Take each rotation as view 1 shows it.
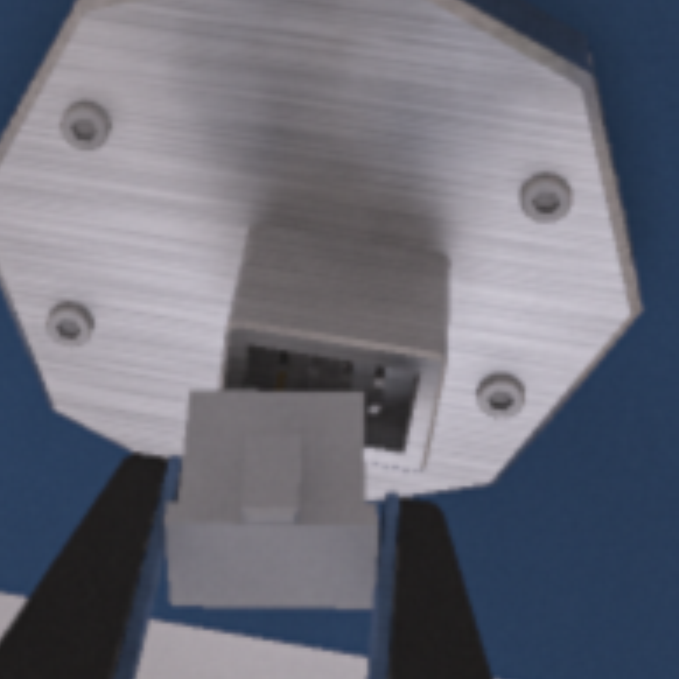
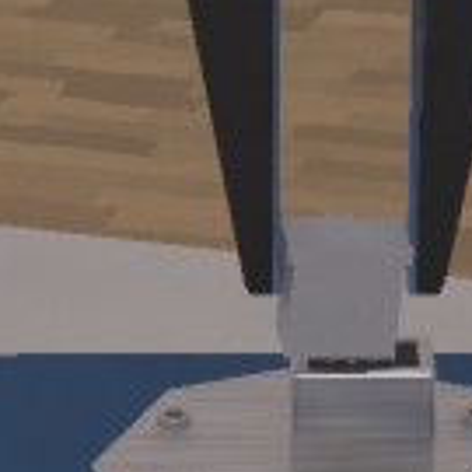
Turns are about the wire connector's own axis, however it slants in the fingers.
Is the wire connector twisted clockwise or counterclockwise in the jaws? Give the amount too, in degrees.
7.9 degrees counterclockwise

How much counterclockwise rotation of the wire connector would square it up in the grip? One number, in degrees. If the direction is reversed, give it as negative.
-7.9

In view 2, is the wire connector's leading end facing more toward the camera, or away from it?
away

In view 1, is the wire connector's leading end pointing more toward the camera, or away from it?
away
